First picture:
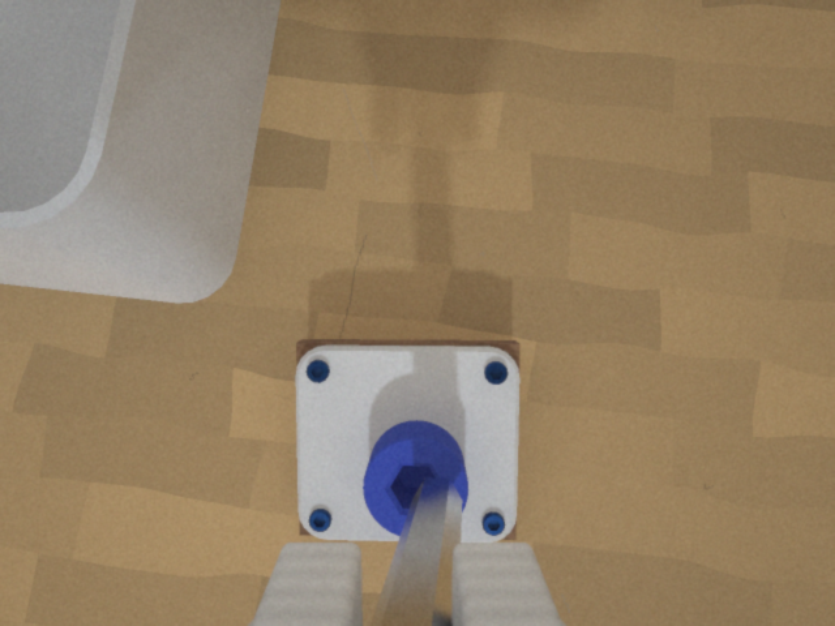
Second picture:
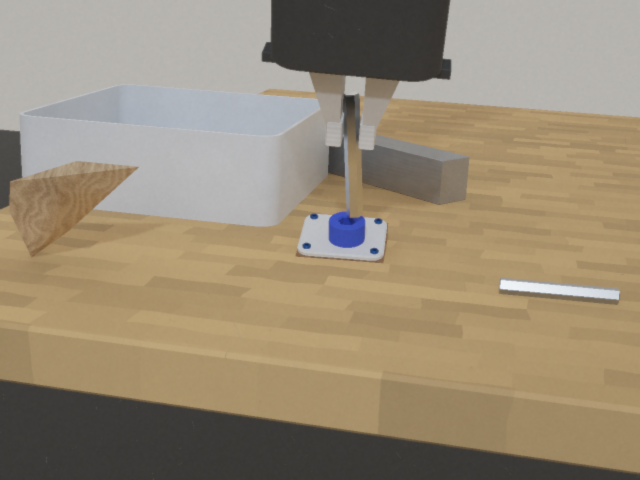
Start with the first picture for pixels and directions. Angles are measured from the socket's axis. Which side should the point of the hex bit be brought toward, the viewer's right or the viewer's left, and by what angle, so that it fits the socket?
The viewer's left, 4°

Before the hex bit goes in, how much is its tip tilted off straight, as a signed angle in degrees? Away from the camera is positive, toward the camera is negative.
+7°

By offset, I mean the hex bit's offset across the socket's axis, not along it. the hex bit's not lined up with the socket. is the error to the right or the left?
to the right

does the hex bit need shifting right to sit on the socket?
no

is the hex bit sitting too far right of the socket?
yes
